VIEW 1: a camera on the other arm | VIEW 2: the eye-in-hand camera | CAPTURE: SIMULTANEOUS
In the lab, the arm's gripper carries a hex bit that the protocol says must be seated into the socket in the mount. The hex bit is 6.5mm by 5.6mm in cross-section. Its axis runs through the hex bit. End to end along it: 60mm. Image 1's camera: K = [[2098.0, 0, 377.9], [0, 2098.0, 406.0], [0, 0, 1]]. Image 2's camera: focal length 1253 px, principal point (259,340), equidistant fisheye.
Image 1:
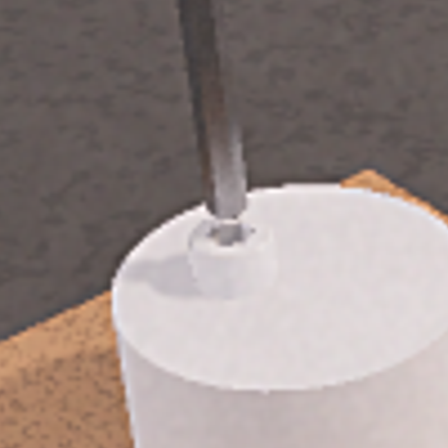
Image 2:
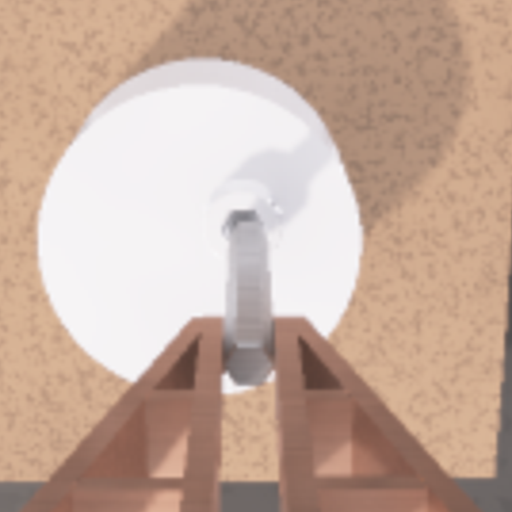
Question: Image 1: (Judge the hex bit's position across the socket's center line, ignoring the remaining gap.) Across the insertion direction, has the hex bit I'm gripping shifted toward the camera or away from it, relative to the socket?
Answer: It has shifted away from the camera.
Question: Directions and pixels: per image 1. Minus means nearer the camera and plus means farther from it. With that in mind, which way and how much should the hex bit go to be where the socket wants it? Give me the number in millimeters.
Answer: -1.1 mm
